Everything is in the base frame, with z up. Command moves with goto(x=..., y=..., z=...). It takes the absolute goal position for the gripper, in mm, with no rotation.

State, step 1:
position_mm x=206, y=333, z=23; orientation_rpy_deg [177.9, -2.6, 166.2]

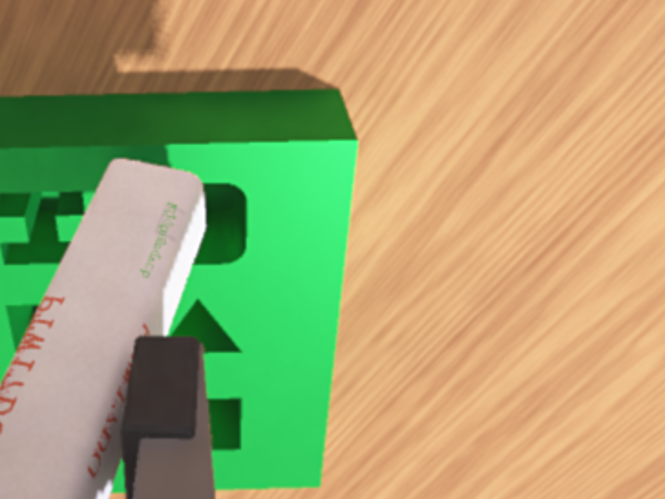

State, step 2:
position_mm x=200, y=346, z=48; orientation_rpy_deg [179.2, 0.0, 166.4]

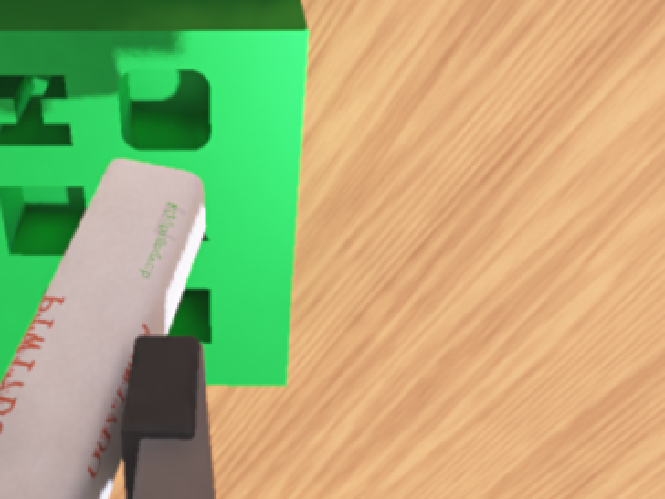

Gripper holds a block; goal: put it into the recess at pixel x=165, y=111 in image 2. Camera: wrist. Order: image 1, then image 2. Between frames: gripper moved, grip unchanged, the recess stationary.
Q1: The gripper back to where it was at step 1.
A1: goto(x=206, y=333, z=23)
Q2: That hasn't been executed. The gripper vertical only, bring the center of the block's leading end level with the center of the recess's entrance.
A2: goto(x=200, y=346, z=13)
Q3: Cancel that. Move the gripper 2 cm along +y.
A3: goto(x=200, y=366, z=48)
